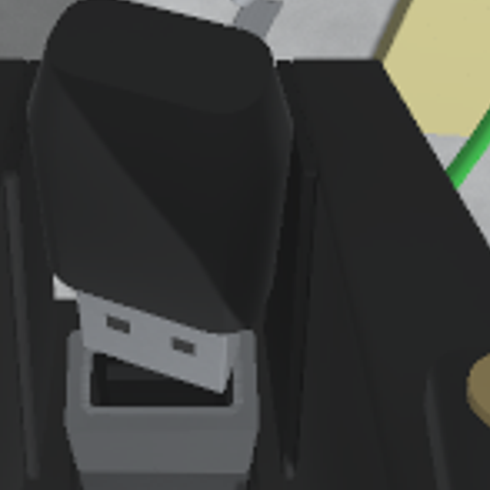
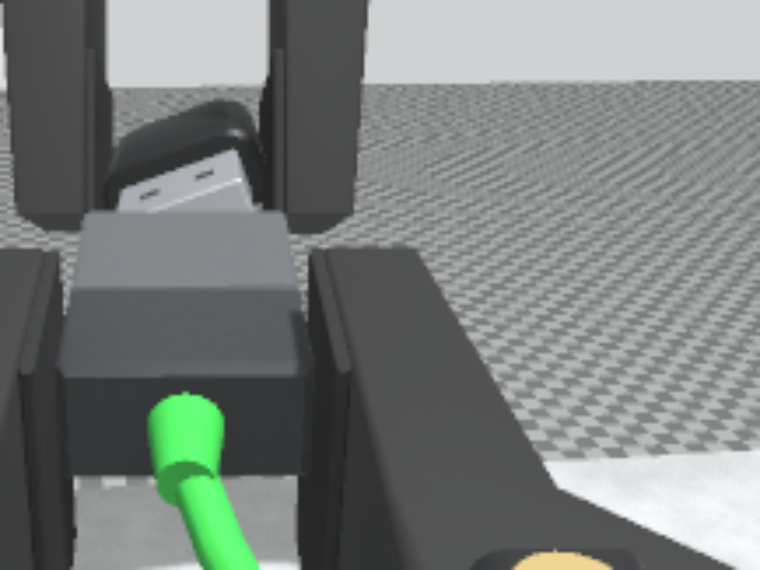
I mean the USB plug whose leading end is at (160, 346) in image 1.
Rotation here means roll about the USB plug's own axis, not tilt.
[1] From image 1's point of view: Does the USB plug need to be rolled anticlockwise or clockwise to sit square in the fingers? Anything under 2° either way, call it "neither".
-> anticlockwise
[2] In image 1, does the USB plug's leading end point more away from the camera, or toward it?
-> away
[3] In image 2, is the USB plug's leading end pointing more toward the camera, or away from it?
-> toward
